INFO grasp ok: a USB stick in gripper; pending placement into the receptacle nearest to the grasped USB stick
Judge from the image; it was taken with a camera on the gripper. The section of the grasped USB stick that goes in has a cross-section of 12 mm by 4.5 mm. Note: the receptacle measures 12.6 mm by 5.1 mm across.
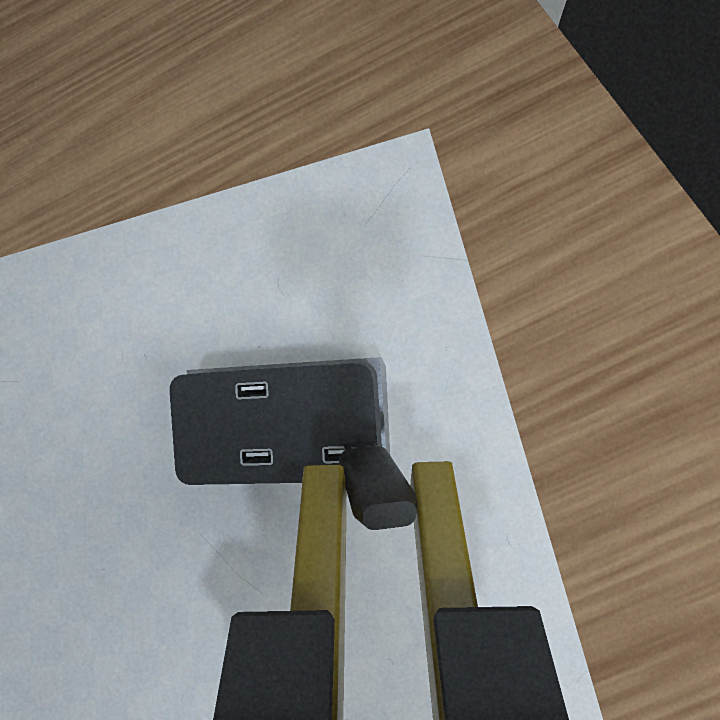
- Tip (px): [358, 448]
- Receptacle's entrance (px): [339, 454]
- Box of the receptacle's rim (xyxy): [324, 447, 355, 461]
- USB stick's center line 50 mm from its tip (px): [387, 509]
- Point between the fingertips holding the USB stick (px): [377, 476]
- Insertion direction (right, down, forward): [0.15, -0.02, 0.99]
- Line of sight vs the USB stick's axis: 20°
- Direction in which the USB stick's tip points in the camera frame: [-0.15, -0.10, 0.98]
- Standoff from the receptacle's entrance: 4.4 mm
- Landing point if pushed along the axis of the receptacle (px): [360, 445]
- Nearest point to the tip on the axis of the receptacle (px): [337, 457]

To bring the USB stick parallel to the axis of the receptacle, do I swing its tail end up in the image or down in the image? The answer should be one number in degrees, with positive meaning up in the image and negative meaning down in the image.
5

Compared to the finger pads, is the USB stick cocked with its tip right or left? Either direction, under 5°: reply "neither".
Left

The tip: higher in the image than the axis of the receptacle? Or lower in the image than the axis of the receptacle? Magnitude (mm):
Higher, 4.0 mm

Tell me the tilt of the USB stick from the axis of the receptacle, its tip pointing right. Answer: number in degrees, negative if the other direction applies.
-17
